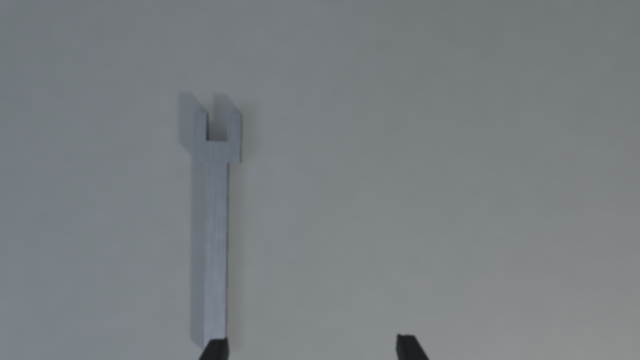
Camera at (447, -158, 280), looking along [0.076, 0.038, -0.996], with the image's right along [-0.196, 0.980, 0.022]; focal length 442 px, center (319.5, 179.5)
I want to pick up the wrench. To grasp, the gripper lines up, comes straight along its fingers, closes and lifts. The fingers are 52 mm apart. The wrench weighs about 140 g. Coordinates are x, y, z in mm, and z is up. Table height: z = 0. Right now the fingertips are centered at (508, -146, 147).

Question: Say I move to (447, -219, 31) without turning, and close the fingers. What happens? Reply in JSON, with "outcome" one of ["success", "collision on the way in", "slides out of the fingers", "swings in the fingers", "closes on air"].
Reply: {"outcome": "closes on air"}
